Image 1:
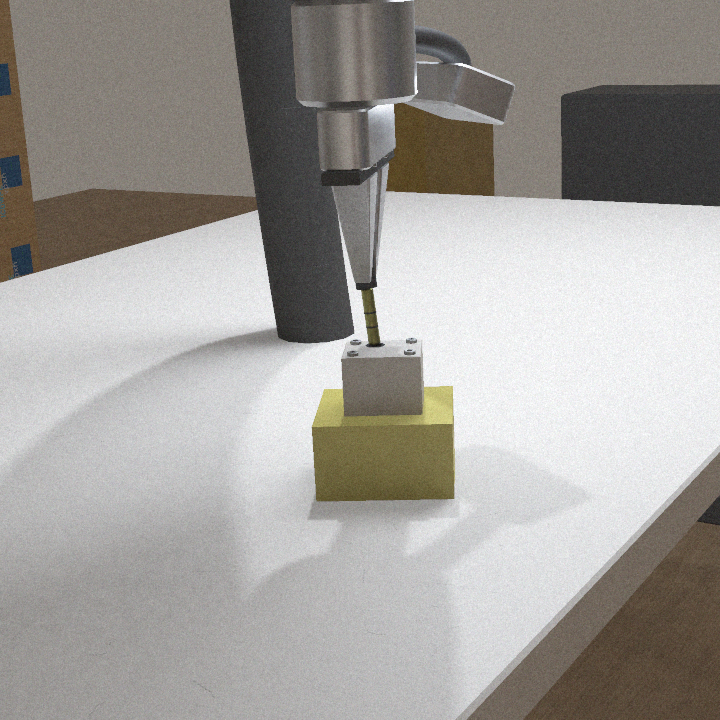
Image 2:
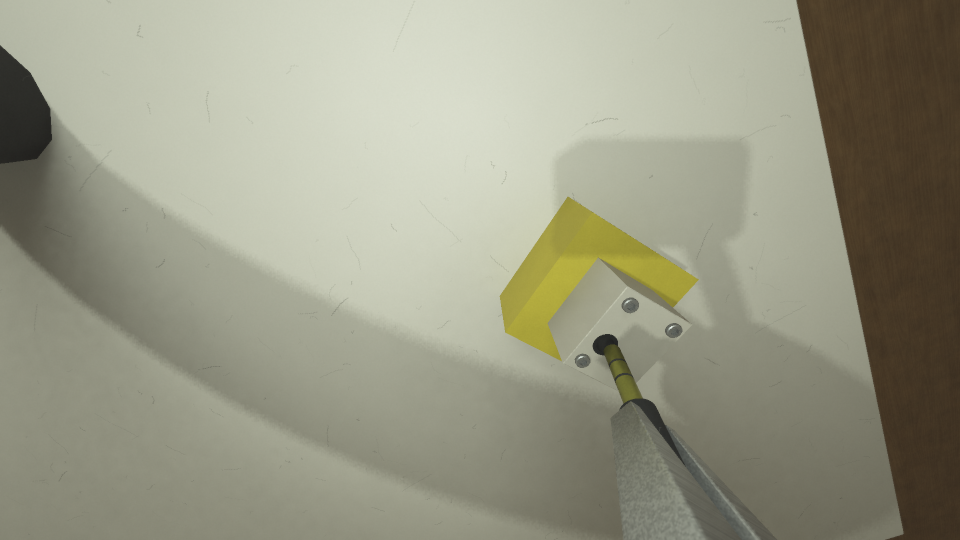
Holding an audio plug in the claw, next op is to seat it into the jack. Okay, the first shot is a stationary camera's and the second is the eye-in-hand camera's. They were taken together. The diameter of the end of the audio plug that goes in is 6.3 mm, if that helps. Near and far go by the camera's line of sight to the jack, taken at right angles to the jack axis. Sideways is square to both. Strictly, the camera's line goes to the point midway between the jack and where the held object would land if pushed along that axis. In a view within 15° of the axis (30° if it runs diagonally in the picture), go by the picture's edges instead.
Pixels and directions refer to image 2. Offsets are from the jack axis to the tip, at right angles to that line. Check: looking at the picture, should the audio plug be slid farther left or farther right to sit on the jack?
Farther left

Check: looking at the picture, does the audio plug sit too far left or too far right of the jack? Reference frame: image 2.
Too far right

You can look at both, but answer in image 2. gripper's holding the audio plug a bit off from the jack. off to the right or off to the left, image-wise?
to the right

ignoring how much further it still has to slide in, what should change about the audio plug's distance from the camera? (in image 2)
make it closer

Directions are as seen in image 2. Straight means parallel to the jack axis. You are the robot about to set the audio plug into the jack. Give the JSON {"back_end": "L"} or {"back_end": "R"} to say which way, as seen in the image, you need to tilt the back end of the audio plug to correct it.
{"back_end": "R"}
